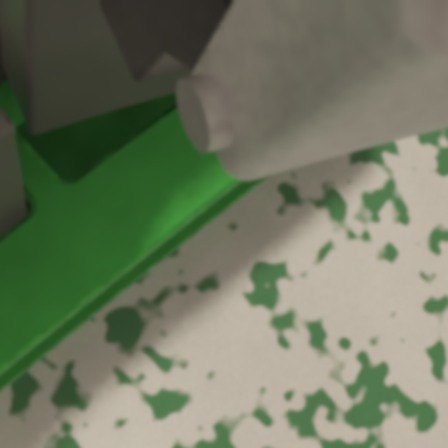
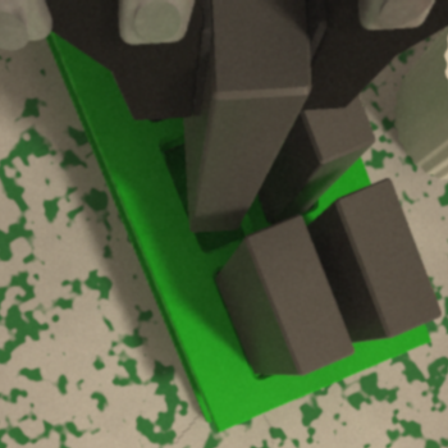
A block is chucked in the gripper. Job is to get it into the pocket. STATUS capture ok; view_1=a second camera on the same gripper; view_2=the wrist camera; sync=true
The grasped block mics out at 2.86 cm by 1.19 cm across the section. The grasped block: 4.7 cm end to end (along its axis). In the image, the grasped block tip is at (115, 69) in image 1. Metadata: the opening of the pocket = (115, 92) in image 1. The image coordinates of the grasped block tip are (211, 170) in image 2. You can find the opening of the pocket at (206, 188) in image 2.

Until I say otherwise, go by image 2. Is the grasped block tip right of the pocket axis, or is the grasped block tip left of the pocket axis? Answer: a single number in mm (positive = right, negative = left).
0
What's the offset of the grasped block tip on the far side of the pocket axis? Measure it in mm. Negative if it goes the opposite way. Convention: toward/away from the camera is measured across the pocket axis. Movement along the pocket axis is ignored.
1
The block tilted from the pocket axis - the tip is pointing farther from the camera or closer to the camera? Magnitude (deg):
2 deg farther
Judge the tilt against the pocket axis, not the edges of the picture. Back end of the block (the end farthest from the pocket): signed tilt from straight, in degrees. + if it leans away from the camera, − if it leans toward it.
-2°
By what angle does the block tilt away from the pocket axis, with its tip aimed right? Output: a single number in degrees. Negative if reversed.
3
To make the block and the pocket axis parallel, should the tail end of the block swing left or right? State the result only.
Right
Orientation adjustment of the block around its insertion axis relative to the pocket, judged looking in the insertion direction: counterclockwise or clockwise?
counterclockwise
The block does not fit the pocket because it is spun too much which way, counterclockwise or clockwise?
clockwise
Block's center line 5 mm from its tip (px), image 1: (119, 53)
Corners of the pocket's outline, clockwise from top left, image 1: (7, 119), (160, 12), (219, 70), (66, 182)
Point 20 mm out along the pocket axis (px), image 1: (126, 21)
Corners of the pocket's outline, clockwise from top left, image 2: (160, 142), (207, 123), (251, 233), (205, 252)
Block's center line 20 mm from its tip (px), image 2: (223, 116)
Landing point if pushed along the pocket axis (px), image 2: (206, 185)
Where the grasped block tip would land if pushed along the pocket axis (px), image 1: (112, 93)
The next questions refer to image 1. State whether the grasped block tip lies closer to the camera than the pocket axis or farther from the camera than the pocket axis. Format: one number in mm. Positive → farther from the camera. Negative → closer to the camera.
0
